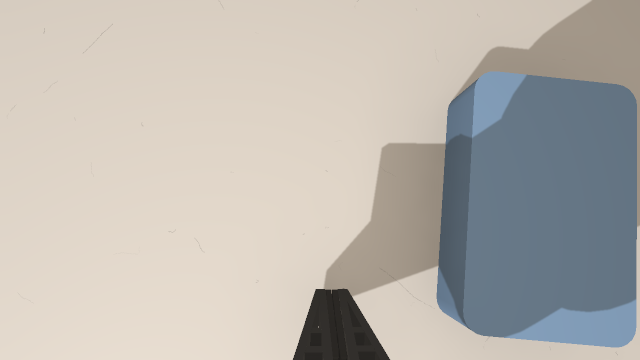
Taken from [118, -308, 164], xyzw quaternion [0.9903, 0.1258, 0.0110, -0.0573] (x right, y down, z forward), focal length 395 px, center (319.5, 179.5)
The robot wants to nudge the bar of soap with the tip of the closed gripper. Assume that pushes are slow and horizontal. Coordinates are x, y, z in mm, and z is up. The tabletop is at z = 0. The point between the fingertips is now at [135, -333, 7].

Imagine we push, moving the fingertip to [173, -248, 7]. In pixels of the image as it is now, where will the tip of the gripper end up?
[470, 116]

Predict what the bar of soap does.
It slides, and turns clockwise by about 20° (seen from above).

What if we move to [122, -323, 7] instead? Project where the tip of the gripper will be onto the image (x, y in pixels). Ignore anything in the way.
[306, 263]

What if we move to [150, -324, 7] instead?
[374, 283]

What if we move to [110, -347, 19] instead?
[254, 325]

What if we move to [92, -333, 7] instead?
[222, 271]

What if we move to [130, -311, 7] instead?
[331, 239]
